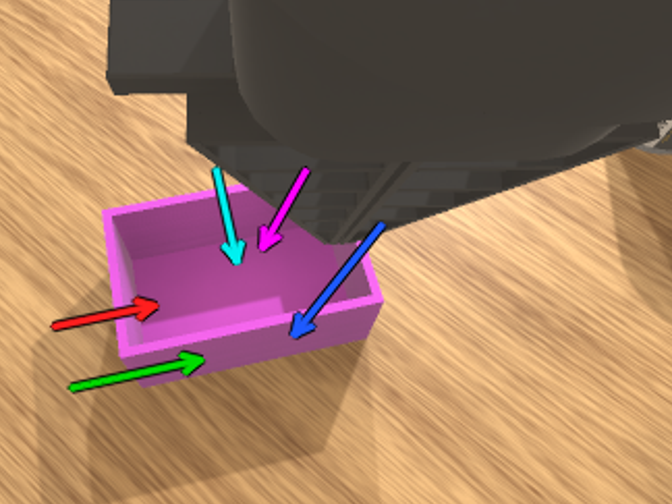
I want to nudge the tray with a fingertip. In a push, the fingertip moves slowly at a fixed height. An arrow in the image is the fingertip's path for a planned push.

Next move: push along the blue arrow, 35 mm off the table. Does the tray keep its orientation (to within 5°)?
No.

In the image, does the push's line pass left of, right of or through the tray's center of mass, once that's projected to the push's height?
Right of it

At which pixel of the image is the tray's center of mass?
(240, 281)

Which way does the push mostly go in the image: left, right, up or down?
down

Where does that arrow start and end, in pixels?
From (381, 225) to (294, 334)
